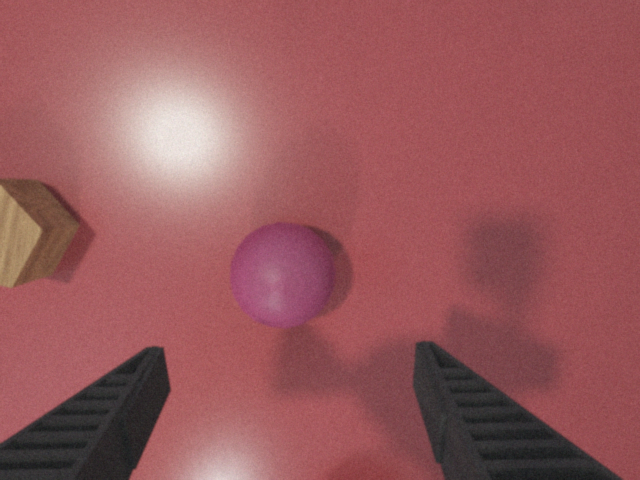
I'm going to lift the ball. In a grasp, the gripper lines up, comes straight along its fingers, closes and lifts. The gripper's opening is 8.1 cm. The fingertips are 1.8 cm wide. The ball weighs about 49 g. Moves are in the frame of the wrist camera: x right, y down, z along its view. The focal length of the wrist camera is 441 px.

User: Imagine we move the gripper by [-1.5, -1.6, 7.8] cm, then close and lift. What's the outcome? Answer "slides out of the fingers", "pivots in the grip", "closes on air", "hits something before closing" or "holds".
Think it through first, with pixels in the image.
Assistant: Open fingertips: [191, 290] and [350, 287]
Their height above the table: 3.1 cm
Way in: clear.
The fingers overlap it by 2.1 cm from their tips.
Width at the pads: 5.1 cm
Once gripped, the pads press on it about 10° from head-on.
Weight: about 49 g
Center of mass: [283, 274]
The pads can hold that.
Answer: holds

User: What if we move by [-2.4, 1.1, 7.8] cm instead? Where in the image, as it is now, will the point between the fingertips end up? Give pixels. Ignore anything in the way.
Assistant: [253, 344]

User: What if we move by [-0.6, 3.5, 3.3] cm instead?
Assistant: [282, 429]
